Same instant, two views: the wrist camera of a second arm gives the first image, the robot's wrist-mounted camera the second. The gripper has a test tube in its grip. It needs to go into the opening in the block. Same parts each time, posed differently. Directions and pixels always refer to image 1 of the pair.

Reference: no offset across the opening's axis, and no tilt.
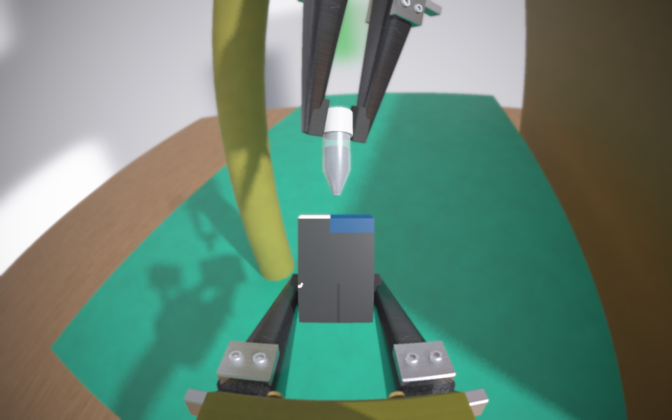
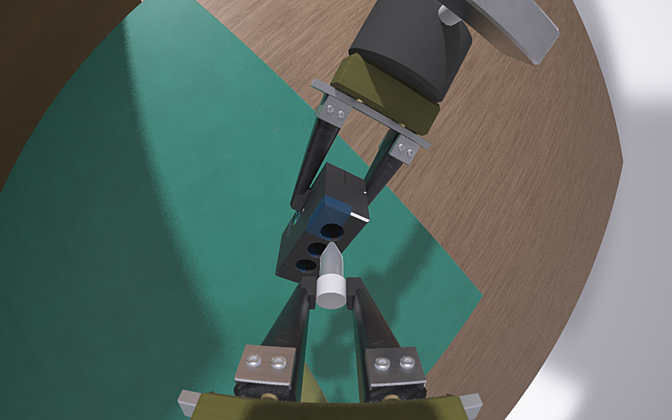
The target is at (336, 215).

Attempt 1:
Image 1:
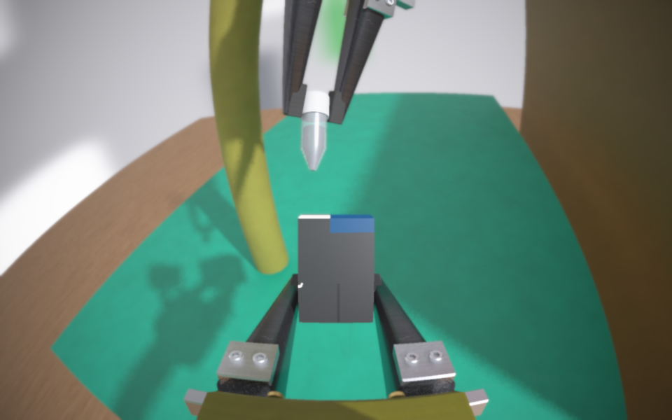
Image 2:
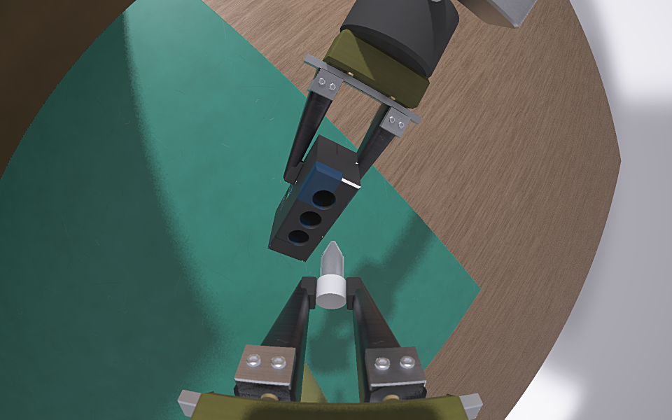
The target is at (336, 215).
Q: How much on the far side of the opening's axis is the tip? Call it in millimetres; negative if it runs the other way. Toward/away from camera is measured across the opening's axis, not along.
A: 10
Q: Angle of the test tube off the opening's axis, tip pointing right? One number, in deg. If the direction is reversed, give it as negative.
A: 0
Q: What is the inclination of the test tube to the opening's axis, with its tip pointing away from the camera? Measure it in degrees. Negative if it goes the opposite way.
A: -3
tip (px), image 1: (312, 170)
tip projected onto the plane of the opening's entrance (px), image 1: (312, 216)

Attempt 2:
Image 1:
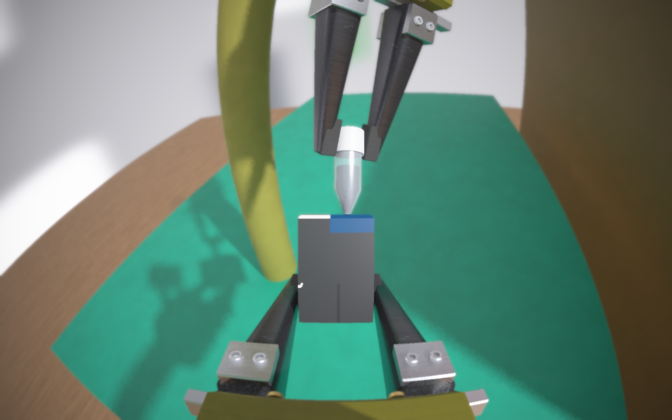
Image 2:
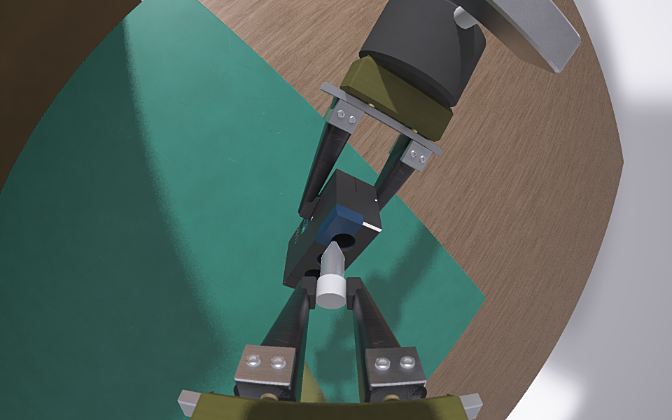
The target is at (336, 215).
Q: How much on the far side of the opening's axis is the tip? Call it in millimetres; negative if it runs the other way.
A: 2
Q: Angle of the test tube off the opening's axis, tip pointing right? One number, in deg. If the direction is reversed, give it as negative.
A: -1
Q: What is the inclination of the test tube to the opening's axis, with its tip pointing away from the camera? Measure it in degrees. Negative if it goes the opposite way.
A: -2
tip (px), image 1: (347, 214)
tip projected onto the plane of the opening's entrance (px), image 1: (347, 216)

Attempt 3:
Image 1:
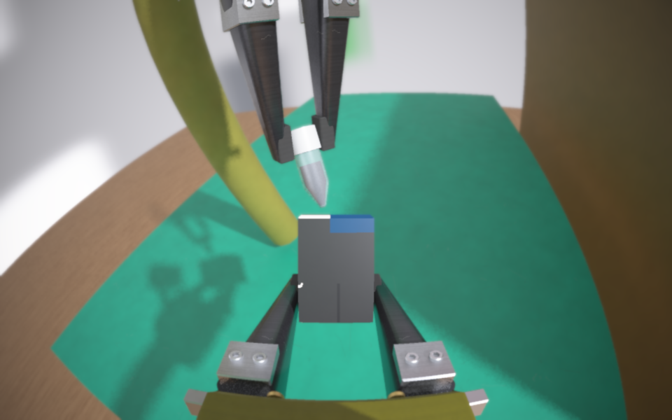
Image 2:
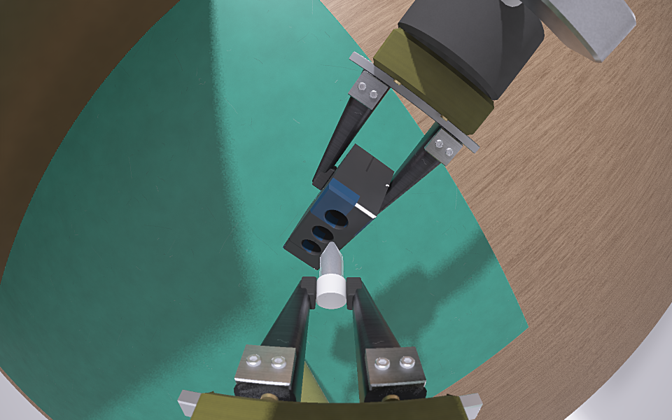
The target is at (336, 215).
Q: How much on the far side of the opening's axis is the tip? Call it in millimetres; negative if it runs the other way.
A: 14
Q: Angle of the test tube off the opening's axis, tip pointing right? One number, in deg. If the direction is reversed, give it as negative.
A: 17
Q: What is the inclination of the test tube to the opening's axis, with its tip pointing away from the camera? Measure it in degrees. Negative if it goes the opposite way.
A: 14
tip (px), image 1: (322, 206)
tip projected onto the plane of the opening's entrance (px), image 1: (322, 216)

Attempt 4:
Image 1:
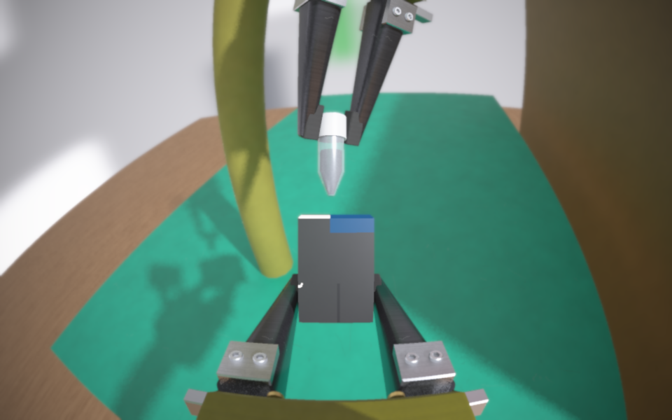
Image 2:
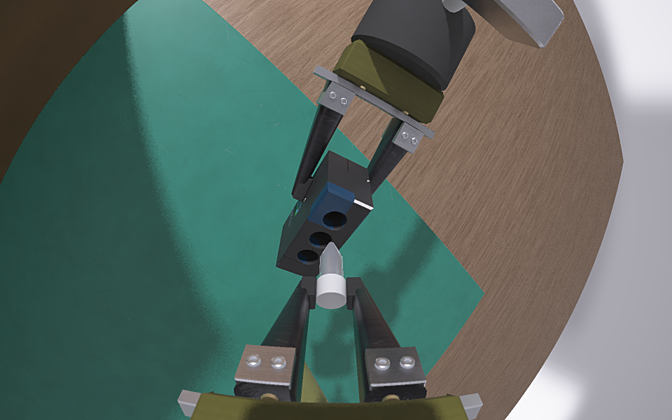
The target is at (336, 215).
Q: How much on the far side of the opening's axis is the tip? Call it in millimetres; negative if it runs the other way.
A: 9
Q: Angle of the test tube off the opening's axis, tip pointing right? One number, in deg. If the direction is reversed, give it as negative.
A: 0
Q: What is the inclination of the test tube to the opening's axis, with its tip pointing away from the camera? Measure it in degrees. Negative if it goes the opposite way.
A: 1
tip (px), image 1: (331, 195)
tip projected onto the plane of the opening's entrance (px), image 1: (331, 216)

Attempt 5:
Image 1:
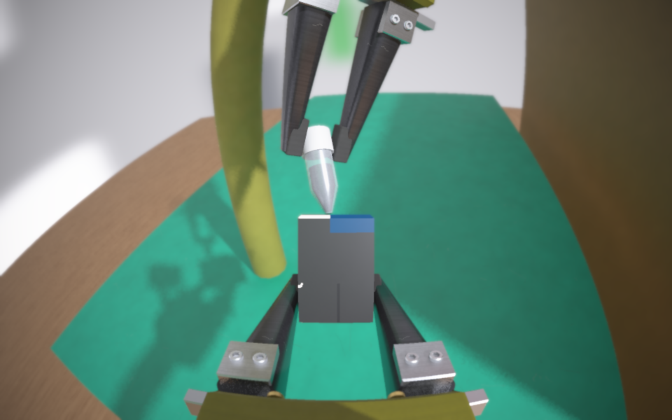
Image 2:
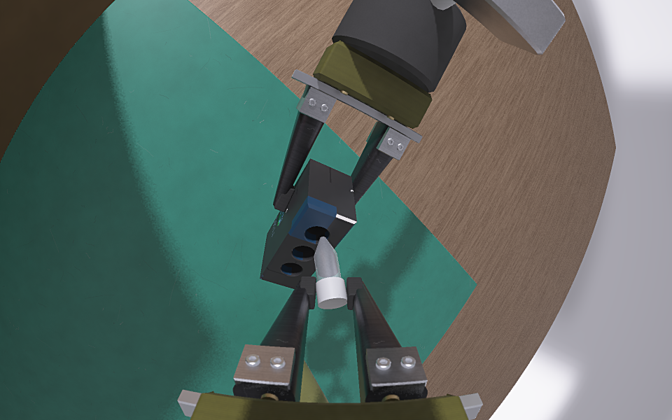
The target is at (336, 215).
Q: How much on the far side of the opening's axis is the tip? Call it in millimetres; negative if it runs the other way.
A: -1
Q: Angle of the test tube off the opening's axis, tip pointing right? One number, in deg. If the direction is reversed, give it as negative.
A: 11
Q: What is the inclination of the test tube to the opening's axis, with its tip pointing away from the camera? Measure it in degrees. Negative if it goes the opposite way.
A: -5
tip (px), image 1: (328, 213)
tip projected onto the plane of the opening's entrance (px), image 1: (328, 215)
